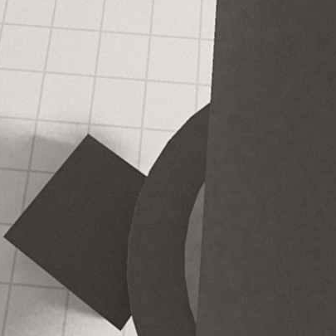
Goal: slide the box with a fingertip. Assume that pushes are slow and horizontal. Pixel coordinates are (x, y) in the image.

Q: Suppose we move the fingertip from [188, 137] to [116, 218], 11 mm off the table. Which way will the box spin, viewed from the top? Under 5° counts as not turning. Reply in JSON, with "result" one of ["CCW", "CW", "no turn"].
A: {"result": "no turn"}
